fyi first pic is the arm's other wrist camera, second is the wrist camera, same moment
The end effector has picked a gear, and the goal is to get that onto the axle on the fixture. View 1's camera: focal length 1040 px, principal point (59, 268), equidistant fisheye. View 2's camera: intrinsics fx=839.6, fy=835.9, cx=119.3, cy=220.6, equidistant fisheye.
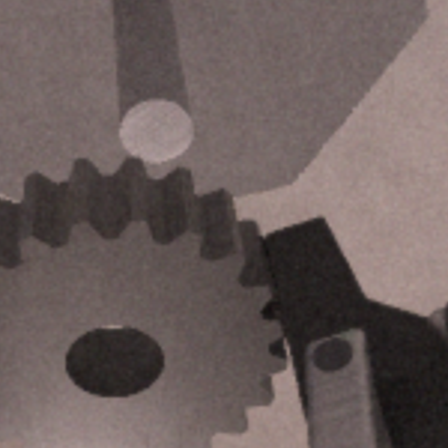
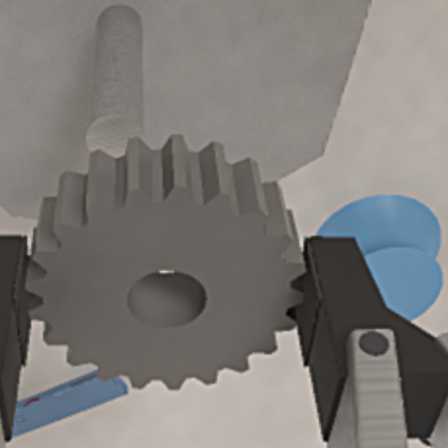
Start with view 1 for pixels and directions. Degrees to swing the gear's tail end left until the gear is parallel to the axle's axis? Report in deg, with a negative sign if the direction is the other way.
0
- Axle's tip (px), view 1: (156, 131)
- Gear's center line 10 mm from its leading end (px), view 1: (114, 340)
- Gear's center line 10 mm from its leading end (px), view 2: (166, 282)
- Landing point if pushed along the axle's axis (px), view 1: (107, 156)
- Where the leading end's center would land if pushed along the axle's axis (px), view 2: (160, 133)
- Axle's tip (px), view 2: (115, 139)
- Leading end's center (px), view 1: (112, 294)
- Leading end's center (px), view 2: (164, 244)
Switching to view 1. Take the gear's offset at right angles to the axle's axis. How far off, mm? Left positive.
8.8 mm
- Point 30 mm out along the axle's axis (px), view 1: (168, 235)
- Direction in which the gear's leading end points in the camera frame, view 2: [0.01, -0.62, 0.78]
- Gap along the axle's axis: 37.4 mm
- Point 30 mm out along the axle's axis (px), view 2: (112, 225)
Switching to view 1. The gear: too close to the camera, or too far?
Too far
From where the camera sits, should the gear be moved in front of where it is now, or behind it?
in front
